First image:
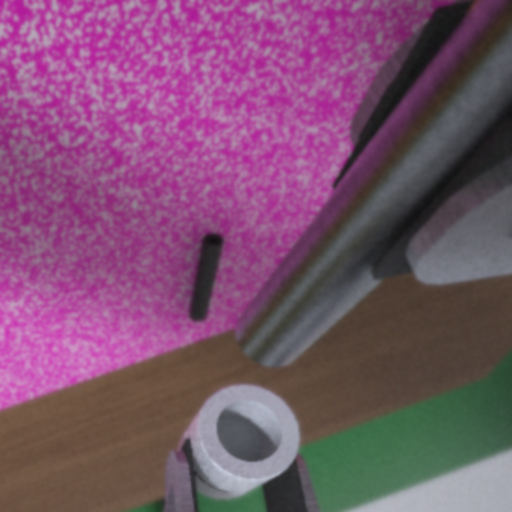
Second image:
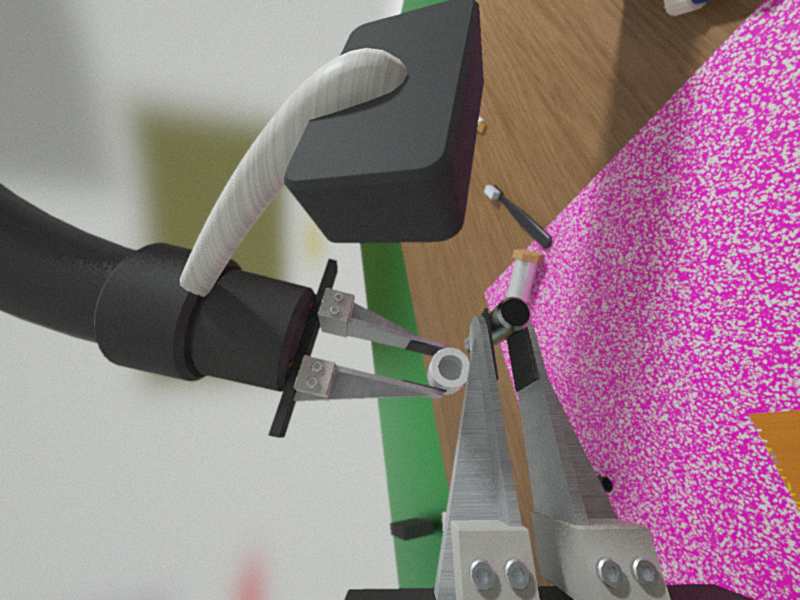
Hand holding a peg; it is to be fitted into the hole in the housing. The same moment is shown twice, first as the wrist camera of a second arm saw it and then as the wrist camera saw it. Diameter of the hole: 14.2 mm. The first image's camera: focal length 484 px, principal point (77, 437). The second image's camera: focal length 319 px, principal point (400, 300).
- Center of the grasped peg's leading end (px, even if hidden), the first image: (265, 339)
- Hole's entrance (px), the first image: (249, 430)
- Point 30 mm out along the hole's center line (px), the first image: (313, 371)
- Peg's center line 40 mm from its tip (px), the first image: (477, 106)
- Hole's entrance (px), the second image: (451, 367)
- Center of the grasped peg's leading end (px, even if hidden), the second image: (475, 344)
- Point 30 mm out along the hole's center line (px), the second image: (460, 352)
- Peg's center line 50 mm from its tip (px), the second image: (512, 314)
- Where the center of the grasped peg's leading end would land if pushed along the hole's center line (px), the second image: (464, 359)
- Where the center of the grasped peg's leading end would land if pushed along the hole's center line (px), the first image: (218, 401)
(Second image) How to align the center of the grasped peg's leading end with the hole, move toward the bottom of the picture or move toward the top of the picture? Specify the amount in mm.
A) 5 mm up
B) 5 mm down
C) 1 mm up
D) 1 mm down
B
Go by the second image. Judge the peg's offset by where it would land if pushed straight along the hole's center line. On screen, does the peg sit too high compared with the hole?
Yes
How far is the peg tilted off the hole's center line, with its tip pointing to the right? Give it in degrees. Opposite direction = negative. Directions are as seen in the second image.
0
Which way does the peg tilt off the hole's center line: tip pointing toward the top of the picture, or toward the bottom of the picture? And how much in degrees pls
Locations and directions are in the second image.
Up, 6 deg
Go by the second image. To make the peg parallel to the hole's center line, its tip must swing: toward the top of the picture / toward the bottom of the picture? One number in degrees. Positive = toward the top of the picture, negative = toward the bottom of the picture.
-6
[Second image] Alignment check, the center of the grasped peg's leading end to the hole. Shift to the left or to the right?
Left
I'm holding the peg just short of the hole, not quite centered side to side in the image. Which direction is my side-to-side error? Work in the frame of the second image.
Rightward.
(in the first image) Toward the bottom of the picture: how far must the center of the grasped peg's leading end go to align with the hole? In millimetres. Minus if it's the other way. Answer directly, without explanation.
7
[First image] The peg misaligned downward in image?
No
